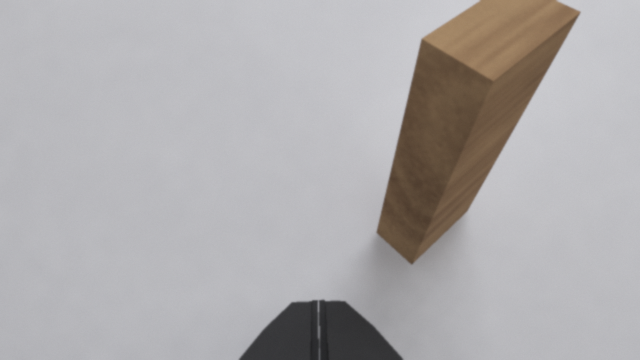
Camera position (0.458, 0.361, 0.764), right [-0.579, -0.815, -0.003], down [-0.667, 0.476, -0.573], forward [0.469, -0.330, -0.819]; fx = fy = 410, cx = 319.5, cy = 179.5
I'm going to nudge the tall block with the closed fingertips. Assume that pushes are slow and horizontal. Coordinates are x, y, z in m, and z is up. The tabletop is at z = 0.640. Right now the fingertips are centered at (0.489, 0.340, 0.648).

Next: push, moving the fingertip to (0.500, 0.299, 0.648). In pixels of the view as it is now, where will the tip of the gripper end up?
(401, 206)

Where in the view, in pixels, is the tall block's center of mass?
(451, 151)

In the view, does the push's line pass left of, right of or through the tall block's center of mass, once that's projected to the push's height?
Left of it

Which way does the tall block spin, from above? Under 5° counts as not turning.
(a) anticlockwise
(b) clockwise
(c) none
b
